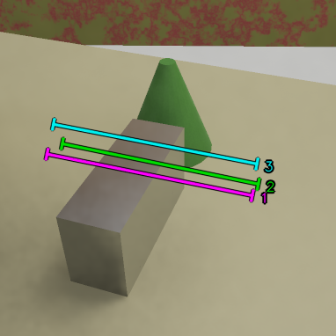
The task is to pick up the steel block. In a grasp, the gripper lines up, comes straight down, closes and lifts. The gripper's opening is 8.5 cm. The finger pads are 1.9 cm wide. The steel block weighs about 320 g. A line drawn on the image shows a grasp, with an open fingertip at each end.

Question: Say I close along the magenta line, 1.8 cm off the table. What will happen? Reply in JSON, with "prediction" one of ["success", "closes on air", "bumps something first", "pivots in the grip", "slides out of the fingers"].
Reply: {"prediction": "success"}
